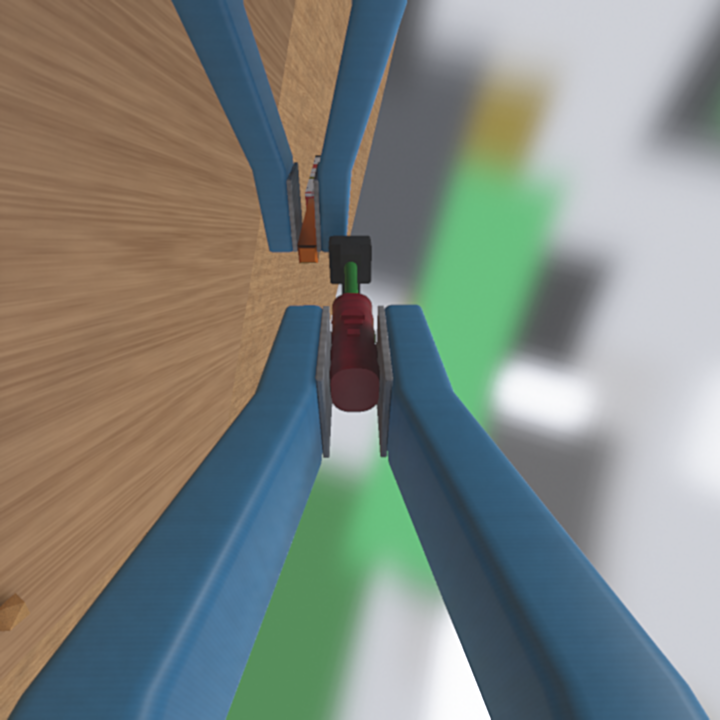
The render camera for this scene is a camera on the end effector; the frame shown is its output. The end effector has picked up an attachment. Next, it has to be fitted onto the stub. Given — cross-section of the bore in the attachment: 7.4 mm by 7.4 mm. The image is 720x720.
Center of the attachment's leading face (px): [350, 255]
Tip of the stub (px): [307, 255]
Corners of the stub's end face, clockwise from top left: [299, 248], [314, 248], [315, 261], [301, 262]
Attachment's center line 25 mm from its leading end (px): [351, 288]
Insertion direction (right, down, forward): [-0.02, -0.62, 0.78]
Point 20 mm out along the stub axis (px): [302, 282]
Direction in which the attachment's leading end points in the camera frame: [-0.03, -0.61, 0.79]
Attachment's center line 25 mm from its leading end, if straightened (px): [350, 289]
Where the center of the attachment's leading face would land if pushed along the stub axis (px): [350, 253]
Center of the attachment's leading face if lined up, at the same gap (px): [307, 257]
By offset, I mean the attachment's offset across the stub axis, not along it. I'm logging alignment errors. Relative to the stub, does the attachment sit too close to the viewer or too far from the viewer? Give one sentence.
It sits too close to the viewer.
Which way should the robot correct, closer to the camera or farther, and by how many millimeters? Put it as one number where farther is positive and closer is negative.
+2.6 mm
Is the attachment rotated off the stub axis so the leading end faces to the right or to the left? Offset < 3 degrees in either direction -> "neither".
neither
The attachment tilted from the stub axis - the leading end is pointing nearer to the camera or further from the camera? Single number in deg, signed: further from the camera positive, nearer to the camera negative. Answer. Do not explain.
+1
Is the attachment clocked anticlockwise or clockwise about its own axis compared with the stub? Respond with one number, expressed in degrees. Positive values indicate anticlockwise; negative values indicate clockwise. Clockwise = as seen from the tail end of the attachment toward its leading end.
0
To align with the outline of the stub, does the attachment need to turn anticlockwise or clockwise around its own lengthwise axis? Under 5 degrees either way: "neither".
neither
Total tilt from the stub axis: 1 degree
